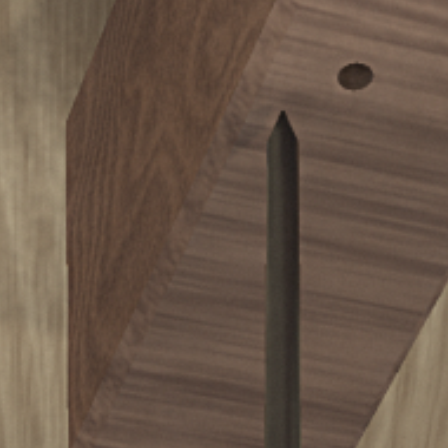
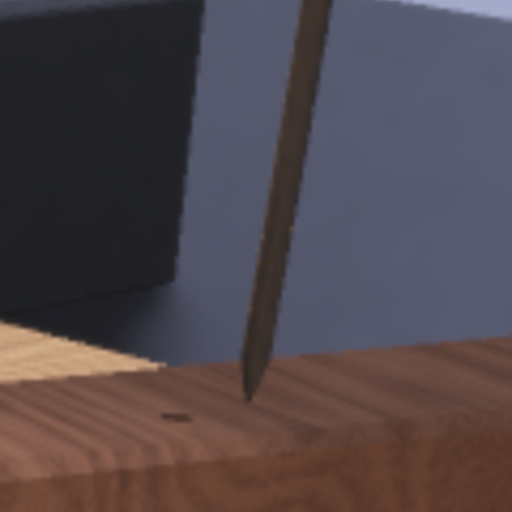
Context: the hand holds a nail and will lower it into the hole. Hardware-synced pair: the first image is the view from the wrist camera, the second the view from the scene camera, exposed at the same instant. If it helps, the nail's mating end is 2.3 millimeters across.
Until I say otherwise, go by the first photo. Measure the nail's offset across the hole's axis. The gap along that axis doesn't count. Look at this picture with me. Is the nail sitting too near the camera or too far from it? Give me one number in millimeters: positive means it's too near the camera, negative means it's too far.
-1 mm

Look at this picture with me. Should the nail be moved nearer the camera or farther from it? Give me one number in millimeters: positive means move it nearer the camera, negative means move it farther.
+1 mm

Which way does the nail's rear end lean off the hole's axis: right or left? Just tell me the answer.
left

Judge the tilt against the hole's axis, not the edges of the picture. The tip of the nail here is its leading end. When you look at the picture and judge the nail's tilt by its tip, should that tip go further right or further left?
The tip should go further left.

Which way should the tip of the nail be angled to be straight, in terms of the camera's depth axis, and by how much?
Toward the camera, 2°

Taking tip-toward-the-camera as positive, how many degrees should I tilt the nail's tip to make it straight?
2 degrees
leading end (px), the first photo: [282, 112]
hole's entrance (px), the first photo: [355, 76]
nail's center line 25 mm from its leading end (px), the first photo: [282, 377]
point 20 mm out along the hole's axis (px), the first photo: [387, 282]
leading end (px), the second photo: [247, 403]
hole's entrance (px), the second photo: [177, 417]
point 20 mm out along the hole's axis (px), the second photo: [207, 147]
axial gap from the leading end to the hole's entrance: 2 mm
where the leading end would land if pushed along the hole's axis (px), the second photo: [244, 428]
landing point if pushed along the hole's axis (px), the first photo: [280, 94]
